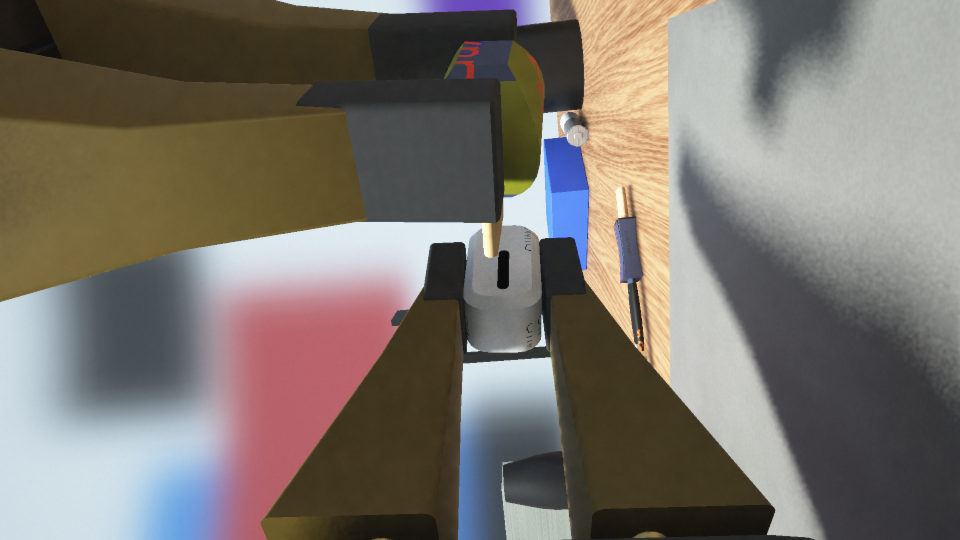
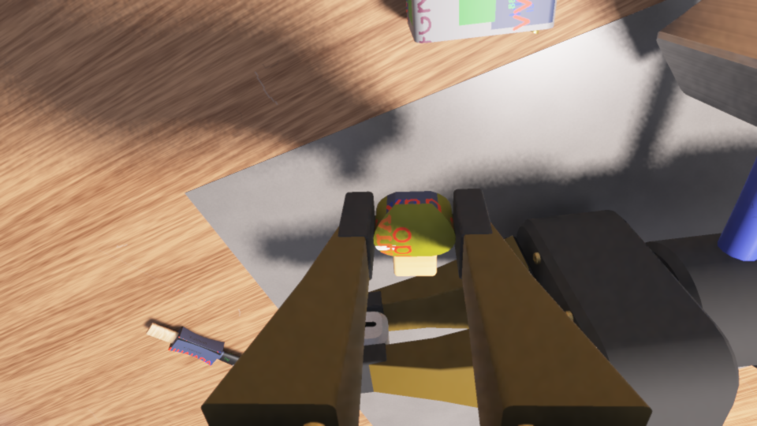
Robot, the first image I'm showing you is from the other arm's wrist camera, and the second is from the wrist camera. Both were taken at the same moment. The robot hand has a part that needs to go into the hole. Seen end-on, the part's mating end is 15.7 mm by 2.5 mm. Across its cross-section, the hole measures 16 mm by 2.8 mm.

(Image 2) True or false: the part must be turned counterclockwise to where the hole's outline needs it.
True
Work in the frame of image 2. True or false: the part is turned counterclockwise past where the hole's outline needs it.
False
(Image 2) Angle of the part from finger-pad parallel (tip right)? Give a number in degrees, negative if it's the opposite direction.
0
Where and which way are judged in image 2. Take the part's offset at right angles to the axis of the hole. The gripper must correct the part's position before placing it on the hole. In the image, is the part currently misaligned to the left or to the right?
To the right
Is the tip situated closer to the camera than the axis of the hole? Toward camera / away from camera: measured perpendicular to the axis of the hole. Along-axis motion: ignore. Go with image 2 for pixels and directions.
yes
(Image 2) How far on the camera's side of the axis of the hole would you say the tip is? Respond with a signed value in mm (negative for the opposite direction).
1.1
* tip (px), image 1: [494, 234]
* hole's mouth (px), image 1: [503, 268]
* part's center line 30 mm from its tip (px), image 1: [486, 73]
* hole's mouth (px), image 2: [356, 325]
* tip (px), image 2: [415, 273]
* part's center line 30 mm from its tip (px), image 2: [413, 205]
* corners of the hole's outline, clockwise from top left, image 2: [337, 323], [375, 321], [376, 326], [337, 328]
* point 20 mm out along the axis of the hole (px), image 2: [351, 288]
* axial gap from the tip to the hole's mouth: 25.9 mm
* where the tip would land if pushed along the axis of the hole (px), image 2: [416, 322]
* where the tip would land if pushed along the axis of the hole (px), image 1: [499, 336]
